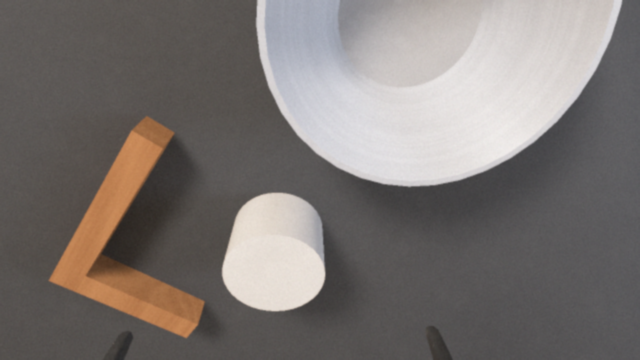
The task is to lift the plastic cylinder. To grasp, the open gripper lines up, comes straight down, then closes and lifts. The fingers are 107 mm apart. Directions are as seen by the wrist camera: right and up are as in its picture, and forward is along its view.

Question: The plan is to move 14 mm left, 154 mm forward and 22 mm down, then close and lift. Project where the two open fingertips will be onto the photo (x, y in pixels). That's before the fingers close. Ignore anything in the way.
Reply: (212, 281) and (352, 279)

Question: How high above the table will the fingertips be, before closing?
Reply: 24 mm

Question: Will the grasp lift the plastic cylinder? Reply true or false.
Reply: false
